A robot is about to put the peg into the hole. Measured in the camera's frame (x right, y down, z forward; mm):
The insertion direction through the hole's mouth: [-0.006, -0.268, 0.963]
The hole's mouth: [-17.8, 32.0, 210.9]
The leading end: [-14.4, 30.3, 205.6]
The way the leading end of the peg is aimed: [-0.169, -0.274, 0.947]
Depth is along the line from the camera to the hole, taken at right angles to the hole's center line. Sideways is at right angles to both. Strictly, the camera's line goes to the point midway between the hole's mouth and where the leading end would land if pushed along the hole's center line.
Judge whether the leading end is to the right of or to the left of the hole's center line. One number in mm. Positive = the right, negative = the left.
3
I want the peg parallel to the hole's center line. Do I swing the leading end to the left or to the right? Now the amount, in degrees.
Right, 9 deg
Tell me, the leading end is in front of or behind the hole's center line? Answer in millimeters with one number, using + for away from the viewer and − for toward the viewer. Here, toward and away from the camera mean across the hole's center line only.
-4
